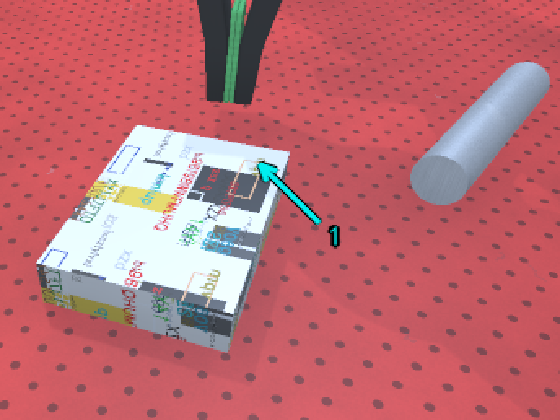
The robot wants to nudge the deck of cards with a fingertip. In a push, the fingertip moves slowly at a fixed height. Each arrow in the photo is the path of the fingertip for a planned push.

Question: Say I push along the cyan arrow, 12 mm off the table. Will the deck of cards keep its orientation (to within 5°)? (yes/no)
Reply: no
